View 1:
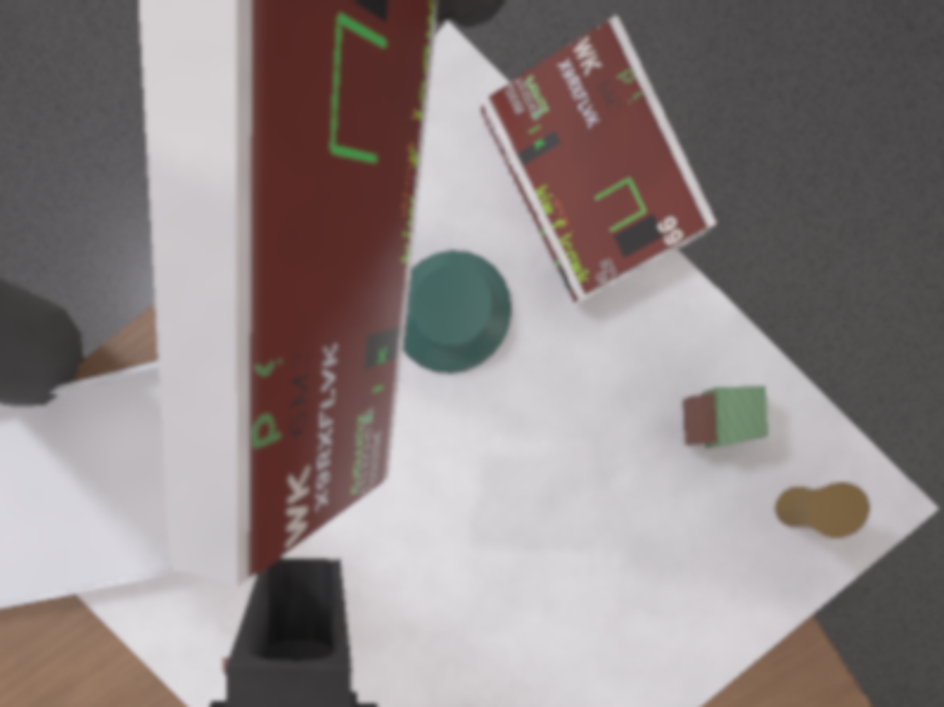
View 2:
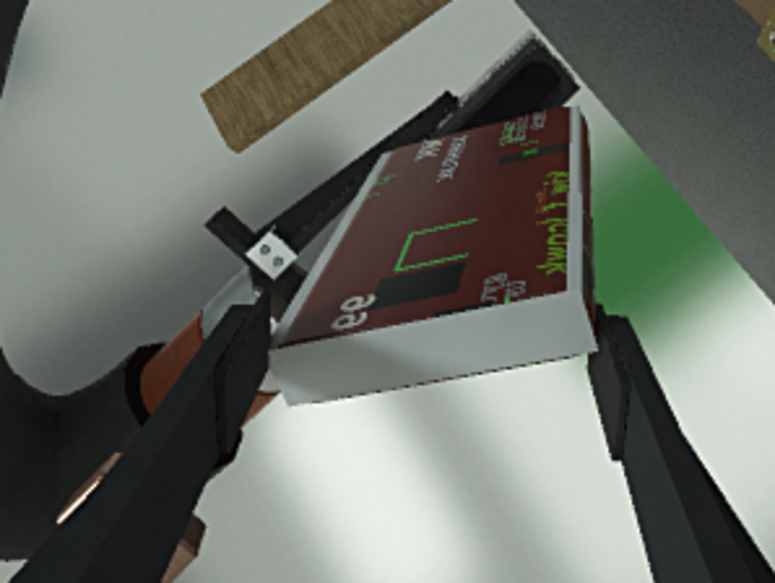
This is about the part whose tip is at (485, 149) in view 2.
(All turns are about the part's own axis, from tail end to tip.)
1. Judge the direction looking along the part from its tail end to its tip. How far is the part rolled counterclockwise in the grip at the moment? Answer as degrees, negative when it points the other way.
20
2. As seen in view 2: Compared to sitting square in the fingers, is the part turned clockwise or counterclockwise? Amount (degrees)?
Counterclockwise, 20 deg
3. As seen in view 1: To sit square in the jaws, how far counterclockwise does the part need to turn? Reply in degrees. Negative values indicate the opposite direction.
-20
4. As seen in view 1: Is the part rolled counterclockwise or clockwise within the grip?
Counterclockwise
